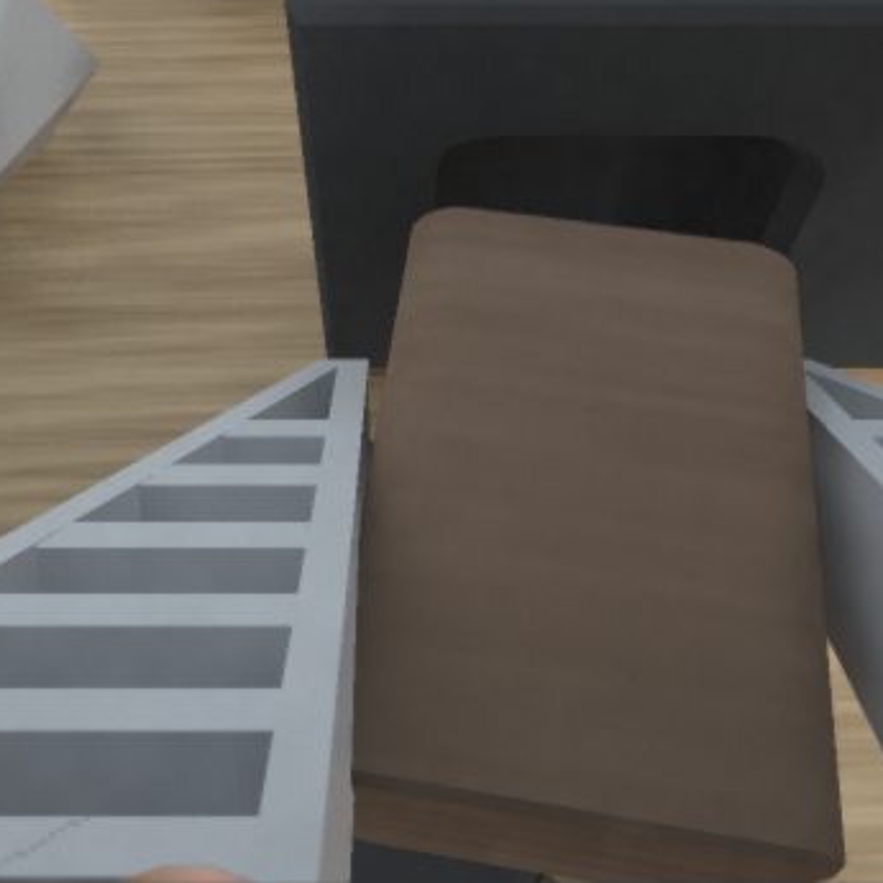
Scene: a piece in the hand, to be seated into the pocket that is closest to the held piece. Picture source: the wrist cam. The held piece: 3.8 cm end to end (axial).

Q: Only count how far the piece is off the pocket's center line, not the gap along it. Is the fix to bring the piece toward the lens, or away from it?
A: Away from the lens, 5.8 mm.
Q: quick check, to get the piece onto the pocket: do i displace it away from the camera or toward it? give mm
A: away from the camera, 5.8 mm
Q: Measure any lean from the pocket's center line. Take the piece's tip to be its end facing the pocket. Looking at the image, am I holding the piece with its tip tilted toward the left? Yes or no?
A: No
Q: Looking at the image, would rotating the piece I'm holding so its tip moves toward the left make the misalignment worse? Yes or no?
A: No
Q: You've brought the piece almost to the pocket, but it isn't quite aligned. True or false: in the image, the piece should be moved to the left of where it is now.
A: False
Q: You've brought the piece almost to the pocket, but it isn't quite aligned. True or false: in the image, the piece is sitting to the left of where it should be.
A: True
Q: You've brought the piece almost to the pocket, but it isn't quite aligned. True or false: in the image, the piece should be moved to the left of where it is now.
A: False
